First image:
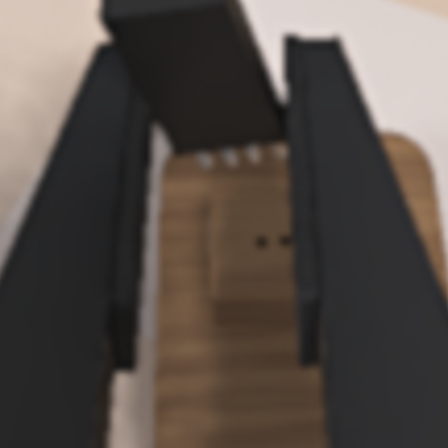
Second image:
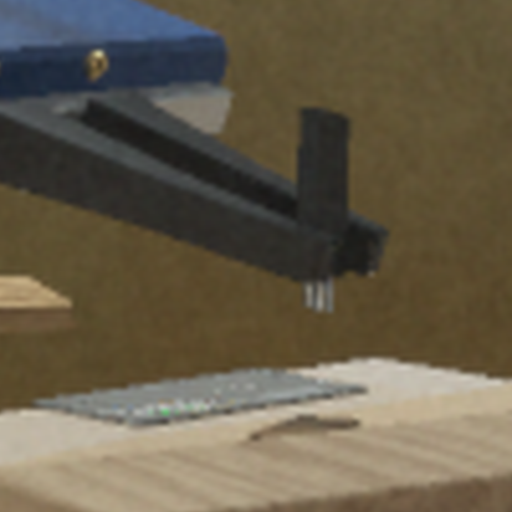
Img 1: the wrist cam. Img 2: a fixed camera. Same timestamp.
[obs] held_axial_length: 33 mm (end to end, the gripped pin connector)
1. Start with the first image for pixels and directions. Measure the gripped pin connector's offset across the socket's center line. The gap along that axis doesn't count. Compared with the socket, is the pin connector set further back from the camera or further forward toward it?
Further forward
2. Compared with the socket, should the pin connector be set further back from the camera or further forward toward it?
Further back
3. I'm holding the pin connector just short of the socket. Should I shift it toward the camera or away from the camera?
I should shift it away from the camera.
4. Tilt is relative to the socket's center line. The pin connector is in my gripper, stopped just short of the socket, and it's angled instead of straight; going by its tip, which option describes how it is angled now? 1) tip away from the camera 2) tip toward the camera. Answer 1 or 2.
1
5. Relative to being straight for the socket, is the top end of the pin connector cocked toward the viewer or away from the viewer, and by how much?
Toward the viewer, 5°
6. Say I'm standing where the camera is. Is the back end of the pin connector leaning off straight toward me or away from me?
Toward
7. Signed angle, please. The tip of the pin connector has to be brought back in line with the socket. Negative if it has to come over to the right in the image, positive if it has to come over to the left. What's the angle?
13°
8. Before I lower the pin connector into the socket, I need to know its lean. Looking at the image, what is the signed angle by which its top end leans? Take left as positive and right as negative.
13°
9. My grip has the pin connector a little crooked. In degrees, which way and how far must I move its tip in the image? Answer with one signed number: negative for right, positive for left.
13°
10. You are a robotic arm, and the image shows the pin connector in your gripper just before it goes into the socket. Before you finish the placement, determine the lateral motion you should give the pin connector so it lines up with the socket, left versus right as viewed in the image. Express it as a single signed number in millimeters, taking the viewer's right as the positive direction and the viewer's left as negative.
+6.2 mm
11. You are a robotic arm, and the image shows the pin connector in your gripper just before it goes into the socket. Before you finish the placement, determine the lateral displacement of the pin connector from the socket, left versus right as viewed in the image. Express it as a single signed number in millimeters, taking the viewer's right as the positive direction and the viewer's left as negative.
-6.2 mm
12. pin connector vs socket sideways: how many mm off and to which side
6.2 mm, left
